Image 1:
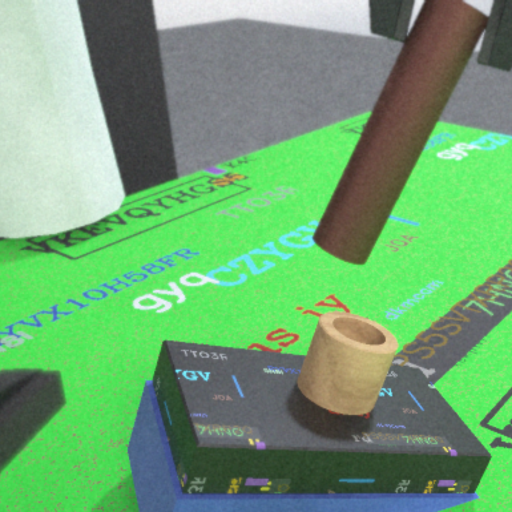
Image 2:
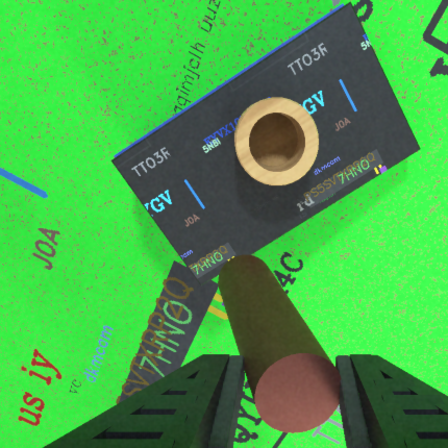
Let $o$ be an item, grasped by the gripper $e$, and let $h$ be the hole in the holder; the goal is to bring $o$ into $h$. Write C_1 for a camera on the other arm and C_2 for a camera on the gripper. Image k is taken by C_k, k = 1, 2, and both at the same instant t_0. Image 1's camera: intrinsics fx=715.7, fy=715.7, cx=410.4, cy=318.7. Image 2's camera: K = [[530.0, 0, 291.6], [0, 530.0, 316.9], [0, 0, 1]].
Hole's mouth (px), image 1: (359, 330)
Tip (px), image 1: (339, 249)
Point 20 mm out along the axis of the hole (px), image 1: (383, 266)
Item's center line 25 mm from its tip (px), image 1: (389, 148)
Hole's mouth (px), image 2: (277, 142)
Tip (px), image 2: (245, 281)
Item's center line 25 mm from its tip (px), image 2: (262, 317)
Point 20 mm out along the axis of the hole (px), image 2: (284, 147)
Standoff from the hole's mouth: 29 mm
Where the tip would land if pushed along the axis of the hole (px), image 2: (242, 252)
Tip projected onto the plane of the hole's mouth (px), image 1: (300, 360)
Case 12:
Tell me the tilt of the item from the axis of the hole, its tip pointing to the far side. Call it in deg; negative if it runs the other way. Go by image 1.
0.4
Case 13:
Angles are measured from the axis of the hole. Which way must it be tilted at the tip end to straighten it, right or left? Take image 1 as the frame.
right
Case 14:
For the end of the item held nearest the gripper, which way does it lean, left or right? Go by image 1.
right
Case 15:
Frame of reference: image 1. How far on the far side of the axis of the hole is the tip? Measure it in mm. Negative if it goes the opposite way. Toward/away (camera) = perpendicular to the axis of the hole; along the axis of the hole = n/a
-30
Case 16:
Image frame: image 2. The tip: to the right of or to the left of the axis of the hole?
Left
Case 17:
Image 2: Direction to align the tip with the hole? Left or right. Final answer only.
Right
